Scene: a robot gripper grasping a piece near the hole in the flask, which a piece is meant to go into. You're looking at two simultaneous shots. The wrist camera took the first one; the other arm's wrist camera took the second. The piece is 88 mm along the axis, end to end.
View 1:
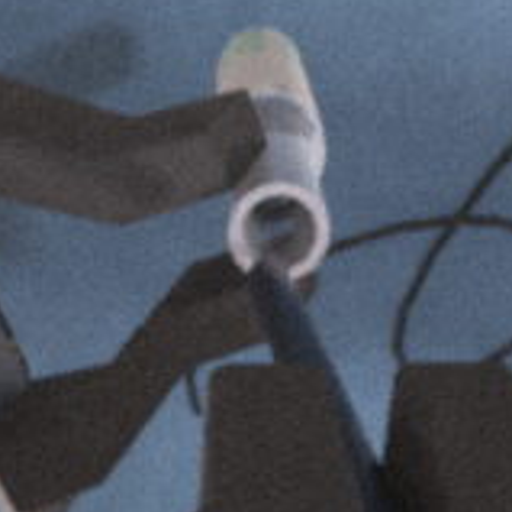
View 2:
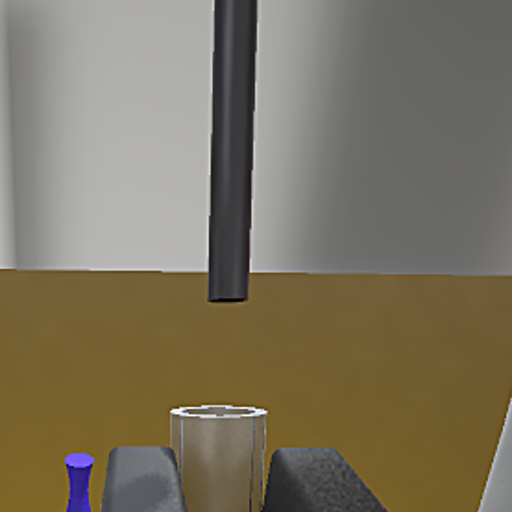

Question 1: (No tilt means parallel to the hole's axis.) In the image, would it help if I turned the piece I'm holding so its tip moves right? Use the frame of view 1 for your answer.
Yes
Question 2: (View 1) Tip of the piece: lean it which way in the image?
Right
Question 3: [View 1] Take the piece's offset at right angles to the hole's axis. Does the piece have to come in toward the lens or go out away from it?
in
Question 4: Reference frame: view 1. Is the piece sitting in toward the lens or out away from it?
out
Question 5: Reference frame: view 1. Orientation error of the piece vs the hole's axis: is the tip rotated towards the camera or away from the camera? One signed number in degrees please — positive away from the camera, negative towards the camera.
1
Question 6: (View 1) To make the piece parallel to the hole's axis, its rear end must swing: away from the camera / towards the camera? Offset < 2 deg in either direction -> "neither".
neither
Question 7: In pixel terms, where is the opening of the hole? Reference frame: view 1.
(278, 233)
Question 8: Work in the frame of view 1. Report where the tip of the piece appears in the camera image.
(268, 278)
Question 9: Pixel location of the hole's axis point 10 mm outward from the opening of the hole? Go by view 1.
(281, 254)
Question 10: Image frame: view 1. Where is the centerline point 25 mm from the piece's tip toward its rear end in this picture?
(294, 342)
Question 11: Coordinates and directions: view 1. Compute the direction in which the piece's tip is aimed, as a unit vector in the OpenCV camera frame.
[0.03, -0.46, 0.89]
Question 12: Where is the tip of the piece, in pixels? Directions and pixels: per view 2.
(227, 300)
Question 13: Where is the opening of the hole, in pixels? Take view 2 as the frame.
(217, 411)
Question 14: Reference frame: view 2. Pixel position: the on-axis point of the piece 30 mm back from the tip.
(234, 74)
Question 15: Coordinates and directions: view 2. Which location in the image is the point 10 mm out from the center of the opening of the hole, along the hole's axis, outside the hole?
(220, 343)
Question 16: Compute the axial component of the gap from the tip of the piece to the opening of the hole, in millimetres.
16 mm
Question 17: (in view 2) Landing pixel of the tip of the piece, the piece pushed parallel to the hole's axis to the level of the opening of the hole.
(223, 413)
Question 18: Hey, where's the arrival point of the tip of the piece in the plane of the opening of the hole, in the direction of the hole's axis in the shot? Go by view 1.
(264, 242)
